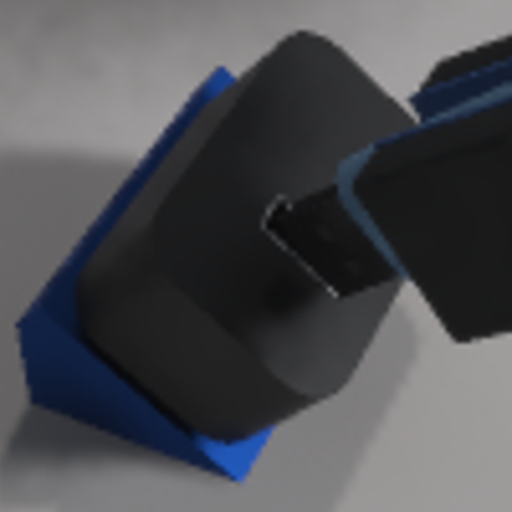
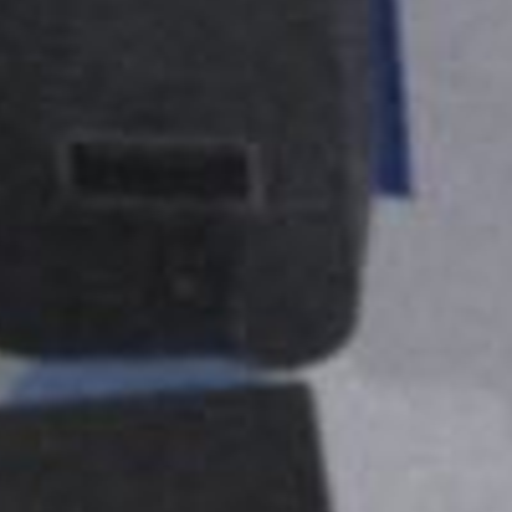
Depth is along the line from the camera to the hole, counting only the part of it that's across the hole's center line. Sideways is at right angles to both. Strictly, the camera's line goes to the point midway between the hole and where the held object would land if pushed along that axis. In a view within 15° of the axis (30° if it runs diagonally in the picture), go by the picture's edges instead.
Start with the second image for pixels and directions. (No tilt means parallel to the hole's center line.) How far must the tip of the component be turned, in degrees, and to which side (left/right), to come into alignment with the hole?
7.7 degrees, right
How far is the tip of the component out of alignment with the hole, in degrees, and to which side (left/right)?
7.7 degrees, left
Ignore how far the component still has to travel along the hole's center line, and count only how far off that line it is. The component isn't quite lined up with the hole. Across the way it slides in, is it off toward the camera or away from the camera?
away
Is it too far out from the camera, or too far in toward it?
Too far out from the camera, 3.0 mm.
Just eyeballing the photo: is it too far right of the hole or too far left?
It's too far right.
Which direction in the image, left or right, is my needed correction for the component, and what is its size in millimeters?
Left, 0.8 mm
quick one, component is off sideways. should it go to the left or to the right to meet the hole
to the left
